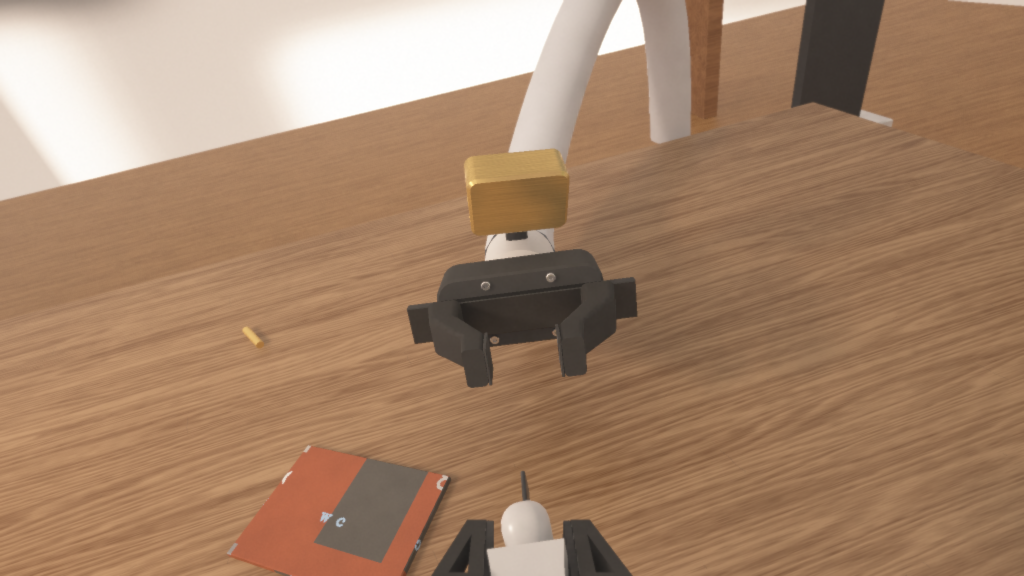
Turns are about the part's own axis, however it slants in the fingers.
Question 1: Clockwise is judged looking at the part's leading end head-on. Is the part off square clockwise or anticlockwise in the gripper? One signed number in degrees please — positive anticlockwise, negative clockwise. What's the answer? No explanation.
-10
